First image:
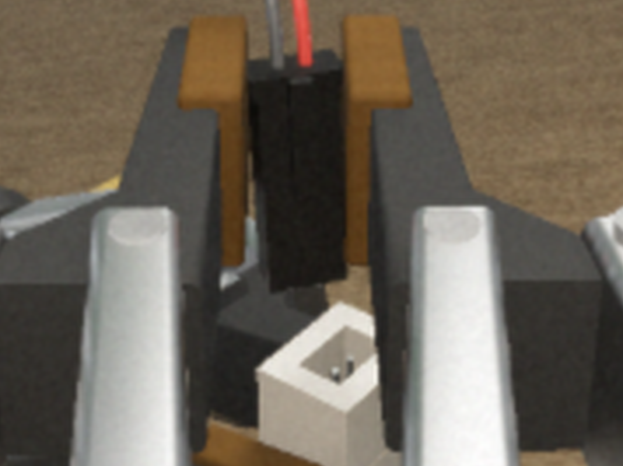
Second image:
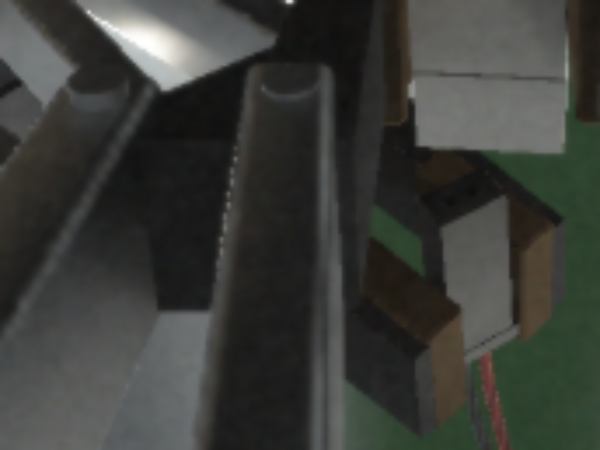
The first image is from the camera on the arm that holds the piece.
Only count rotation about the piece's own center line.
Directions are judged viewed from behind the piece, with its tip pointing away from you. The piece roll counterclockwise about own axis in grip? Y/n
Yes
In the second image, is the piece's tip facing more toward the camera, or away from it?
Toward
